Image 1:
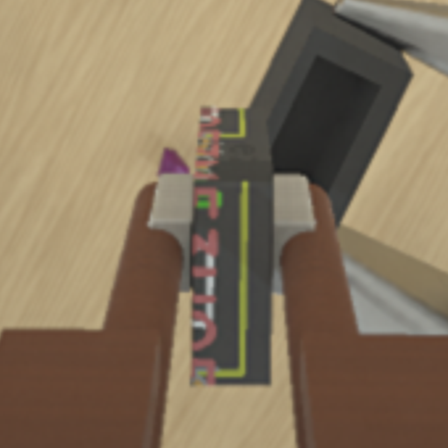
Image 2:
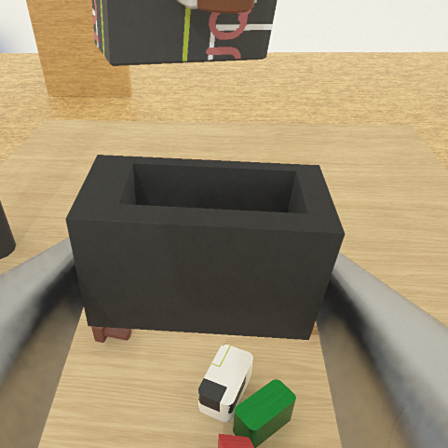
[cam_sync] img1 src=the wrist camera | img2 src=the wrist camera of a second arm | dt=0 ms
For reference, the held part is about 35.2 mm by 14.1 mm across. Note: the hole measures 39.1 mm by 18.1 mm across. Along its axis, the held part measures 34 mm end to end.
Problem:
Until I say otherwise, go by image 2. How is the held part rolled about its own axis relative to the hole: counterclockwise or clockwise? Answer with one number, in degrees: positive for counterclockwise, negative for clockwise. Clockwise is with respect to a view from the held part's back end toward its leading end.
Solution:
24.8
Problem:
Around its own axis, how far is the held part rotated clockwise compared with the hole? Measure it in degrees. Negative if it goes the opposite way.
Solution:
-24.8
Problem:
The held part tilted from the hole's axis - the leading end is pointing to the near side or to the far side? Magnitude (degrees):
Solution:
1.3° to the far side
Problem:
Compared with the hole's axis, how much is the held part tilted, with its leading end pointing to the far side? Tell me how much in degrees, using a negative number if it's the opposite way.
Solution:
1.3
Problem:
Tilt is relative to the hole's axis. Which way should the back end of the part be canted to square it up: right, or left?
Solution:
It should be canted left.
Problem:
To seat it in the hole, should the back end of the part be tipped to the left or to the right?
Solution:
left
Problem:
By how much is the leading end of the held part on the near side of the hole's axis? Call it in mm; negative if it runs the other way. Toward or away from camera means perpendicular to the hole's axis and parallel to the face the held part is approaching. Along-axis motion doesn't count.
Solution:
-18
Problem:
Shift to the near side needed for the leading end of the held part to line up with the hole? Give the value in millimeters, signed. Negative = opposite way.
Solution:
18
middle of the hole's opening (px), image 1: (315, 139)
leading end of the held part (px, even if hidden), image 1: (231, 186)
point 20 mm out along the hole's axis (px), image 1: (322, 181)
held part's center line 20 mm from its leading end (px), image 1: (231, 238)
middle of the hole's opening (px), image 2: (213, 186)
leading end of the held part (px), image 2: (181, 53)
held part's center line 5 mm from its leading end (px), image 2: (182, 27)
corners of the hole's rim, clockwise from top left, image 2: (132, 163), (296, 171), (308, 213), (118, 203)
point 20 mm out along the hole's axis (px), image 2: (219, 94)
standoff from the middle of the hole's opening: 22 mm
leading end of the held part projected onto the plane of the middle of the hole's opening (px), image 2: (180, 148)
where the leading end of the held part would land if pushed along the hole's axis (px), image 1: (234, 138)
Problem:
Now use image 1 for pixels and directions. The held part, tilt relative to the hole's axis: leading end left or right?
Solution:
left
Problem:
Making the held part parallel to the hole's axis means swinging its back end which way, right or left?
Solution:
left
